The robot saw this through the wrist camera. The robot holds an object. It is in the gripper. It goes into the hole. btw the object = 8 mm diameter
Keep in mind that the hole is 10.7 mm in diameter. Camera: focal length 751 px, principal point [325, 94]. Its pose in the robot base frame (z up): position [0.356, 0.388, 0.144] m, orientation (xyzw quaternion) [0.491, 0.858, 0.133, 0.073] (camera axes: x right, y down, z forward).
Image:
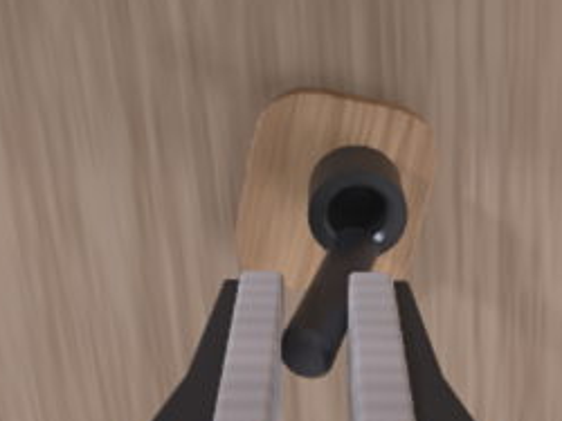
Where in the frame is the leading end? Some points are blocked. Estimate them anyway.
[357, 245]
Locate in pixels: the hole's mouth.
[357, 215]
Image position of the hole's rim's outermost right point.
[388, 213]
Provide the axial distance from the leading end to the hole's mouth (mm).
2.8 mm
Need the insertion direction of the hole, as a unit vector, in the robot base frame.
[0.00, 0.00, -1.00]
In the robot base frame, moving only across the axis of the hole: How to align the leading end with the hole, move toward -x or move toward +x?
-x
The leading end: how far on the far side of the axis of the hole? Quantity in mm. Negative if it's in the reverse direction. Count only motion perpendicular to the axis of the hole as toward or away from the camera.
4.1
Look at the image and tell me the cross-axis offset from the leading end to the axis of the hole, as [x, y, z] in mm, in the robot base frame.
[-3.7, -1.9, 0.0]
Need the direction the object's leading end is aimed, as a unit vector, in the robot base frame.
[-0.16, 0.23, -0.96]
